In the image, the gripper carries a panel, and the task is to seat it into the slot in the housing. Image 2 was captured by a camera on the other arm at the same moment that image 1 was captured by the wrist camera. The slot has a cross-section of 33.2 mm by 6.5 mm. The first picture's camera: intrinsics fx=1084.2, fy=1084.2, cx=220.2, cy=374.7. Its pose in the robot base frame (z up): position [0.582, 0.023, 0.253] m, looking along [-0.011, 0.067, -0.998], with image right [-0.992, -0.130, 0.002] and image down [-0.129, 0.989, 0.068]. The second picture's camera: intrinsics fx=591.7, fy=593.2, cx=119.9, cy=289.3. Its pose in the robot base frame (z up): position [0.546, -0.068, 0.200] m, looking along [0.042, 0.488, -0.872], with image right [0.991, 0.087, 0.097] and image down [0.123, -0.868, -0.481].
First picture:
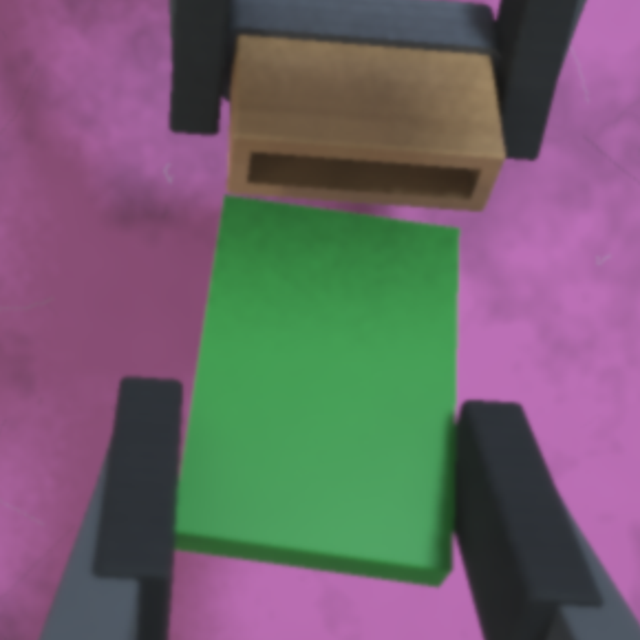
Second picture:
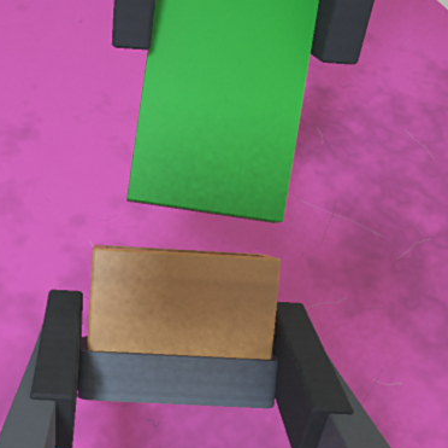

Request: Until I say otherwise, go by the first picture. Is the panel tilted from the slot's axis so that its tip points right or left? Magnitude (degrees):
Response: 6° right
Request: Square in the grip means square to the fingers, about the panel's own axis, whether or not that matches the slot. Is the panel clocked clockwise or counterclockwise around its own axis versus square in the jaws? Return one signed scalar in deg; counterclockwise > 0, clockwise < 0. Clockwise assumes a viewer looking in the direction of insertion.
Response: 0
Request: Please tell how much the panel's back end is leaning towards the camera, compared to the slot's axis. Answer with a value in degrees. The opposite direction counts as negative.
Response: -3
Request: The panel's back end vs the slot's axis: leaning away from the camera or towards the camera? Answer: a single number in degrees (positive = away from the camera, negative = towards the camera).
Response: 3
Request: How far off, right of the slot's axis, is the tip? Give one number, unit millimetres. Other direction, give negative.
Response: -3.7
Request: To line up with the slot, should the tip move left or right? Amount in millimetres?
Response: 3.7 mm right
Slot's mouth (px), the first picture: [362, 176]
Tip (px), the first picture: [338, 223]
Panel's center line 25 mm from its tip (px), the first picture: [324, 377]
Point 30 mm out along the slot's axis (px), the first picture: [371, 347]
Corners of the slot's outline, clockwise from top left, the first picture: [250, 151], [482, 169], [470, 200], [246, 183]
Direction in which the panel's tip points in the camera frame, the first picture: [0.12, -0.86, 0.49]
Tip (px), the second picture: [203, 211]
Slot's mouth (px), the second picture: [183, 251]
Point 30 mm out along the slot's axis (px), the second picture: [194, 105]
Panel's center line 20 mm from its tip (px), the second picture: [217, 116]
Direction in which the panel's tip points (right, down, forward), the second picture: [-0.14, 0.99, 0.07]
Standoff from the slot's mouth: 8.6 mm
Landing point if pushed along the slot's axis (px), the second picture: [199, 251]
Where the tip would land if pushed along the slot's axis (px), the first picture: [336, 178]
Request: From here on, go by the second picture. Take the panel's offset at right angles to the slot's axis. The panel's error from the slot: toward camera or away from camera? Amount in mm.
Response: Away from camera, 1.5 mm.
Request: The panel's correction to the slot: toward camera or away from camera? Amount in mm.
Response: Toward camera, 1.5 mm.
